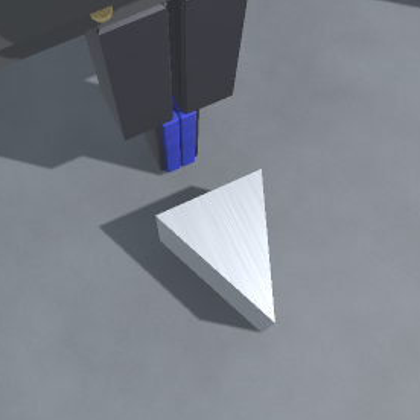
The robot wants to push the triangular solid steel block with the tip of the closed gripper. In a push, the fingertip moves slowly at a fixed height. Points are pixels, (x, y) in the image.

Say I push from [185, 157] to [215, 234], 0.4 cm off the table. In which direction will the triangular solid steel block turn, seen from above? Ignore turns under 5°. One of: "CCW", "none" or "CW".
none
